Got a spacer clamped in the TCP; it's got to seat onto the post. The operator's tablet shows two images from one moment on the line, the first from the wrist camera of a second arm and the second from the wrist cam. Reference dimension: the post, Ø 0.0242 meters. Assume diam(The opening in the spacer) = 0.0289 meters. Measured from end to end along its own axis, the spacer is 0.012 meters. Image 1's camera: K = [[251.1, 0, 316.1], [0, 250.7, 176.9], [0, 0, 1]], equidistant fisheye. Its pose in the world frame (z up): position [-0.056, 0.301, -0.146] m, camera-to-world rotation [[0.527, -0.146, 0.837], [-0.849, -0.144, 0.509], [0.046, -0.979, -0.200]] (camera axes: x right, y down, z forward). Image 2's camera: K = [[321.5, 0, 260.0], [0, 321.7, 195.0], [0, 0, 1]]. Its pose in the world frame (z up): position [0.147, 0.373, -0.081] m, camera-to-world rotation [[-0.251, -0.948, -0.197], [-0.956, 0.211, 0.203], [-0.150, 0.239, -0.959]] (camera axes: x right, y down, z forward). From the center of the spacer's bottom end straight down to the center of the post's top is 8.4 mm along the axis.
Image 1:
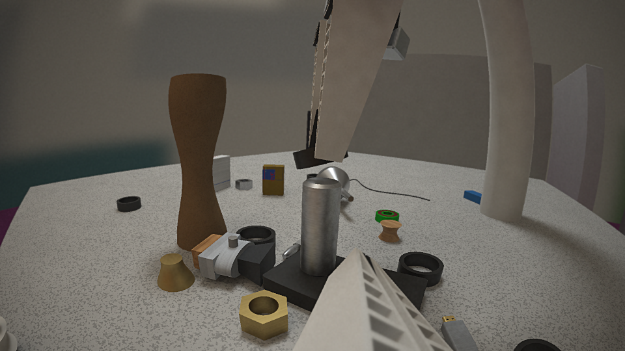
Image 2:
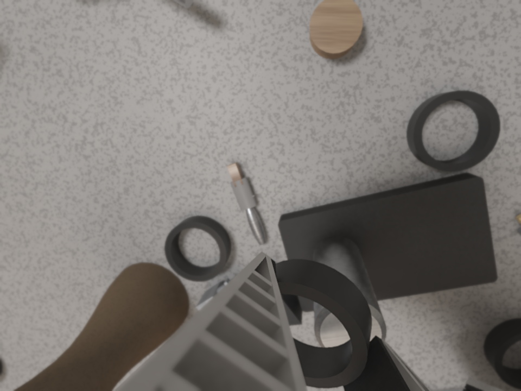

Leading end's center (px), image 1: (322, 162)
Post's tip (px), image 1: (322, 180)
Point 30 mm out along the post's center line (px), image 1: (324, 131)
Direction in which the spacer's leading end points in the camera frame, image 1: [0.24, 0.96, 0.11]
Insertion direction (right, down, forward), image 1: [-0.05, 0.98, 0.20]
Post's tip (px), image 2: (350, 334)
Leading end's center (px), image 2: (310, 309)
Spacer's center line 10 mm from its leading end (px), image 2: (300, 333)
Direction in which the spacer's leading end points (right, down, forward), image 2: [0.40, -0.37, 0.84]
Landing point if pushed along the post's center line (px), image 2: (310, 295)
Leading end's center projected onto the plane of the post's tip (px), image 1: (322, 174)
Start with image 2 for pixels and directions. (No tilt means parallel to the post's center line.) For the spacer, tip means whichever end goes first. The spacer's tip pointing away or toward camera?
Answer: toward
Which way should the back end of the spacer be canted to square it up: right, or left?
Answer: It should be canted right.
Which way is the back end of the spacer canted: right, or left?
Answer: It's canted left.
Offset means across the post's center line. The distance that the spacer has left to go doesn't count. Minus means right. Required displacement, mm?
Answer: -11.9 mm
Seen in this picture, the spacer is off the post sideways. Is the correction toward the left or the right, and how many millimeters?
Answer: Toward the right, 11.9 mm
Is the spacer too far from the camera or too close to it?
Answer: Too close to the camera, by 15.2 mm.
